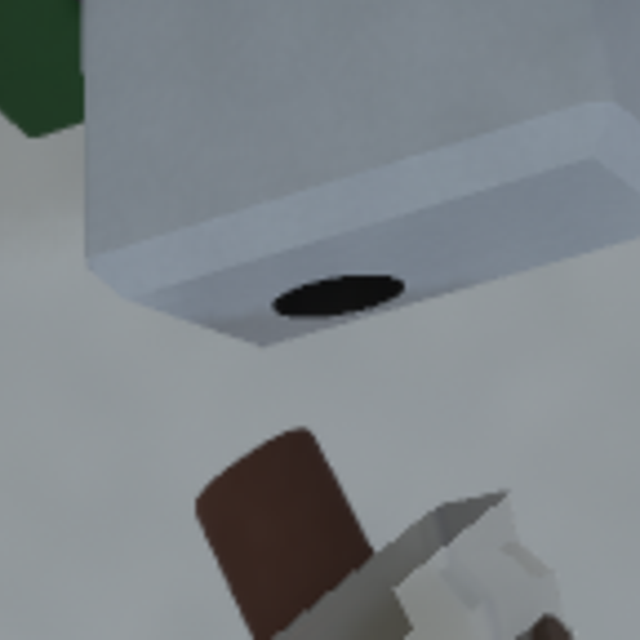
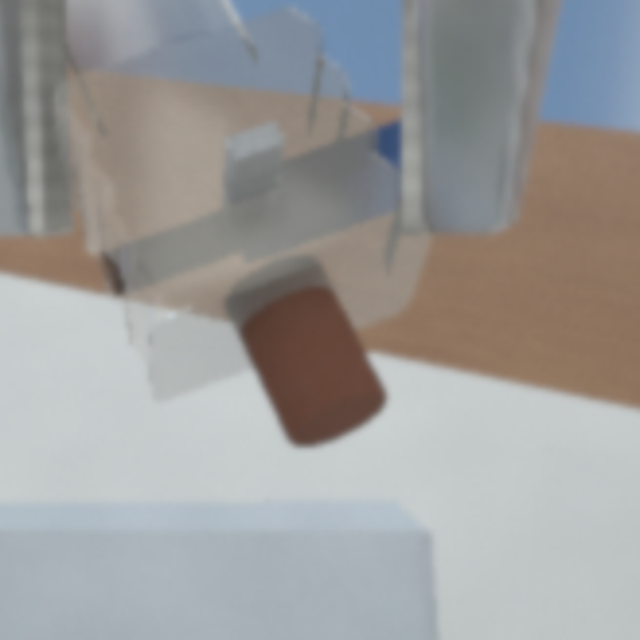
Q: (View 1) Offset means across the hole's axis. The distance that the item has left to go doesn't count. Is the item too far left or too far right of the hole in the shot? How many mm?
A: Left, 6 mm
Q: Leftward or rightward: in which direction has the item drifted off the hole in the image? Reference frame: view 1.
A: Leftward
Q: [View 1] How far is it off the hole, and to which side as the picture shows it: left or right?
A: 6 mm to the left
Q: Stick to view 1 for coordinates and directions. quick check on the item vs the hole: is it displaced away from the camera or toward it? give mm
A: away from the camera, 4 mm
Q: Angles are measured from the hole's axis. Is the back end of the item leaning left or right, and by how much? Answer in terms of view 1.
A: Right, 23°
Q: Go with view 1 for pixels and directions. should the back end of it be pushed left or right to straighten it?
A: left
